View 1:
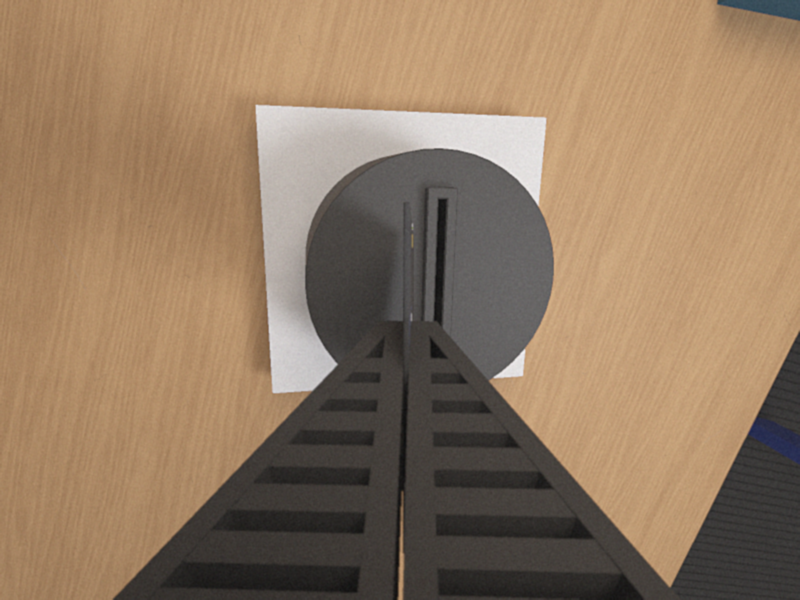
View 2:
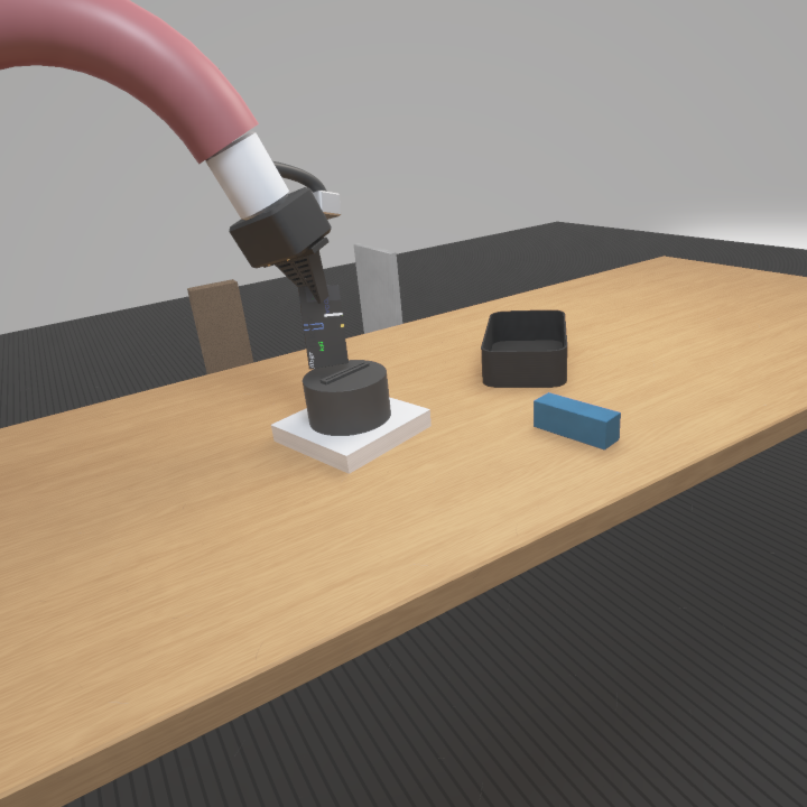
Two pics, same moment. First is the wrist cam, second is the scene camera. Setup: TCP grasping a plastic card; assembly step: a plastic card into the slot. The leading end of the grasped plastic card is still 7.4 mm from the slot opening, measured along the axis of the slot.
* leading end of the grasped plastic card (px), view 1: [412, 320]
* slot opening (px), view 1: [439, 281]
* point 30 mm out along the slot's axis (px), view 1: [467, 303]
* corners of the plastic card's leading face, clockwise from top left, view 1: [411, 243], [414, 243], [413, 395], [410, 395]
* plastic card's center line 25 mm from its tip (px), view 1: [411, 330]
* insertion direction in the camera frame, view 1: [-0.19, -0.26, 0.95]
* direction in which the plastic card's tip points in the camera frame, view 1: [0.04, -0.06, 1.00]
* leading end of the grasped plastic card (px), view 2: [329, 366]
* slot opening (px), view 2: [345, 371]
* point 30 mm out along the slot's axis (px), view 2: [341, 344]
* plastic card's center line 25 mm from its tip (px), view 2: [326, 343]
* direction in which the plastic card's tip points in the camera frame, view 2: [0.12, 0.99, 0.12]
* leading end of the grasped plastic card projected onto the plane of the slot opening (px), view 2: [330, 372]
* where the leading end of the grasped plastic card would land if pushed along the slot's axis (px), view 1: [407, 314]
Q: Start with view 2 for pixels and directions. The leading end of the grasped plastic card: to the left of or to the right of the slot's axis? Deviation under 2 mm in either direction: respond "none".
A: left
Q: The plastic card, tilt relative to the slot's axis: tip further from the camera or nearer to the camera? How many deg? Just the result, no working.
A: 17° nearer
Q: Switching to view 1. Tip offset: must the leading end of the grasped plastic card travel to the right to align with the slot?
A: yes
